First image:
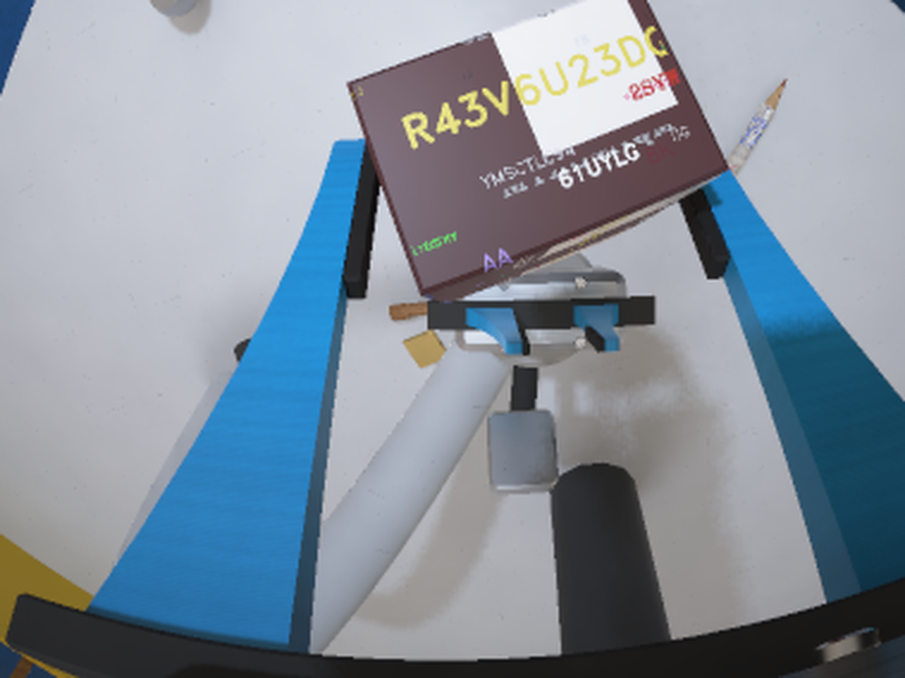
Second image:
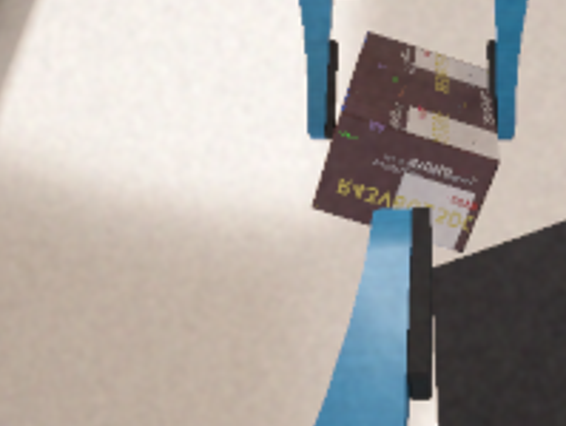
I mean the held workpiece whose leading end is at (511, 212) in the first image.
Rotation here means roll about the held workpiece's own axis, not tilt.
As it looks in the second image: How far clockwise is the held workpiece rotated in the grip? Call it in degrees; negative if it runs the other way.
+18.7
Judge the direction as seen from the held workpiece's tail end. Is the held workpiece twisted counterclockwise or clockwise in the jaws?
counterclockwise
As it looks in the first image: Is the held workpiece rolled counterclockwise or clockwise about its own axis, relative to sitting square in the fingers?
counterclockwise
